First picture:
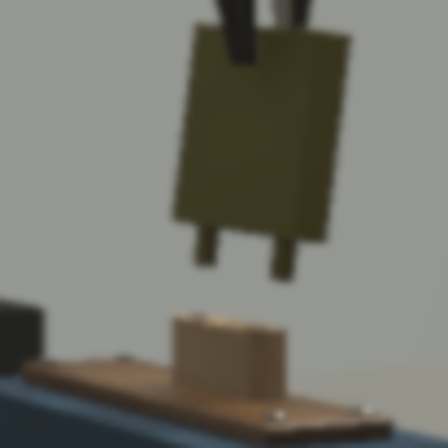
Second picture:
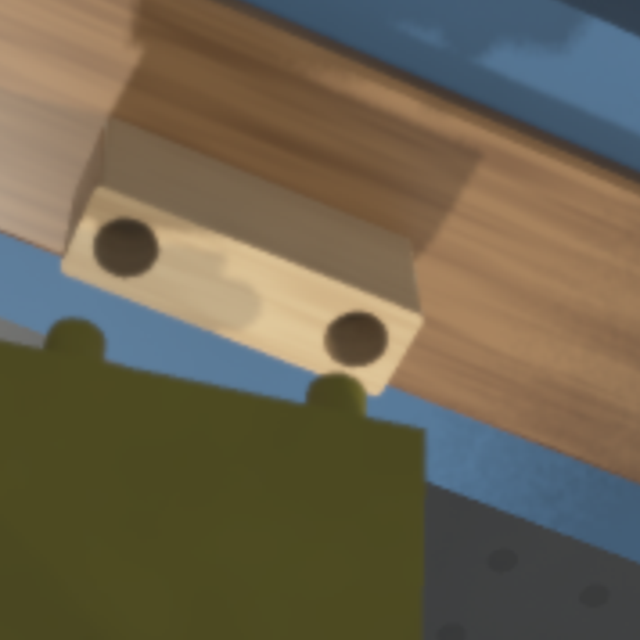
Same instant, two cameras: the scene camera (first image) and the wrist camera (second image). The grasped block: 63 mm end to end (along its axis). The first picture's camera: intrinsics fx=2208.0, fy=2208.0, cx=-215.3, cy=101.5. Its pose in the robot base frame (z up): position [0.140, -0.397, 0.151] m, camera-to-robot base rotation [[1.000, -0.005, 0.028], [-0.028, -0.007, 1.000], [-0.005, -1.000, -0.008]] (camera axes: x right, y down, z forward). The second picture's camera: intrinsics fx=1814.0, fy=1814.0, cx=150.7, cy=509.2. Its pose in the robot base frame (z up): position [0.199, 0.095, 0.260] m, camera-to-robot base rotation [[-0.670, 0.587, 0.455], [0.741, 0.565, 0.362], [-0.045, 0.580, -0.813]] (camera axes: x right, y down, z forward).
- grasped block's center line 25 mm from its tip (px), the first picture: (253, 176)
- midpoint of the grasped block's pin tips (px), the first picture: (241, 274)
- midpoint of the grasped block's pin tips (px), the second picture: (207, 366)
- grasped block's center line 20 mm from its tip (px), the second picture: (185, 493)
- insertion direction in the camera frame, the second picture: [0.04, -0.58, 0.81]
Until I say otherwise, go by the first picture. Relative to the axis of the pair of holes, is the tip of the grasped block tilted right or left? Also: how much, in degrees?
7 degrees left
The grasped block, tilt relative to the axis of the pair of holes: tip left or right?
left
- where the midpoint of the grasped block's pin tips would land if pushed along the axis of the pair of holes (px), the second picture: (209, 306)
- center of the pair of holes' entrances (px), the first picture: (227, 322)
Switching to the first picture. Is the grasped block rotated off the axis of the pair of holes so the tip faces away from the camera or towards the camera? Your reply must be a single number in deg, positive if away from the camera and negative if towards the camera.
-2
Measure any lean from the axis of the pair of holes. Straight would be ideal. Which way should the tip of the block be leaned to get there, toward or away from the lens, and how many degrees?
Away from the lens, 2°
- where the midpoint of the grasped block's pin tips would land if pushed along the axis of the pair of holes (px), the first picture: (241, 323)
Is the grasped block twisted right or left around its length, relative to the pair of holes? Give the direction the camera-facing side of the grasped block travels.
right
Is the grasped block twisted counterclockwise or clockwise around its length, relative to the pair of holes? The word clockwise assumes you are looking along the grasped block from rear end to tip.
counterclockwise
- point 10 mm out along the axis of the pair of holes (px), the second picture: (242, 342)
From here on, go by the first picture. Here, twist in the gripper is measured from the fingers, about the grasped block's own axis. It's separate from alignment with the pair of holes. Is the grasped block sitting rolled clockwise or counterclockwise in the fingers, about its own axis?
clockwise
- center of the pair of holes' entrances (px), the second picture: (242, 294)
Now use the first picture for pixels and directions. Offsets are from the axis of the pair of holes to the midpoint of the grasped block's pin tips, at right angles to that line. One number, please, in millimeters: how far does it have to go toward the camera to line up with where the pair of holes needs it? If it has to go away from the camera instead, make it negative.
-0.8 mm
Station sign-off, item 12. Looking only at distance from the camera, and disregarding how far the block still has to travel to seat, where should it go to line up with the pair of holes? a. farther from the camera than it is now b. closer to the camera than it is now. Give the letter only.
a
